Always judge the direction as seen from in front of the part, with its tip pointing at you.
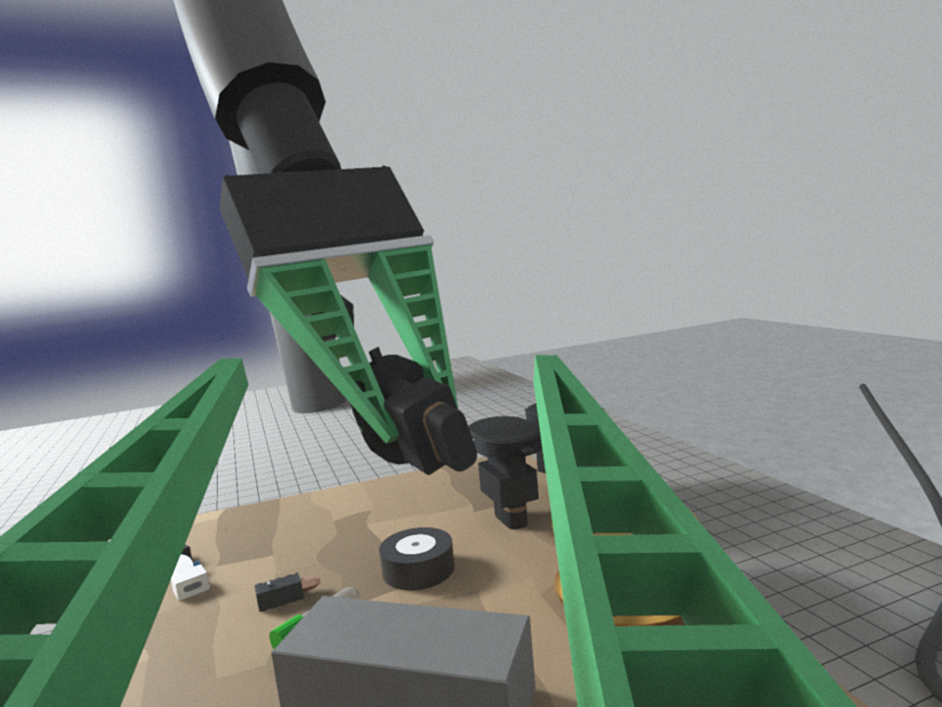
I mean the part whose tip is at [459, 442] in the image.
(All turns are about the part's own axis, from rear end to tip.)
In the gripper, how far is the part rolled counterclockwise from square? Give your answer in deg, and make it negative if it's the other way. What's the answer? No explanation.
15
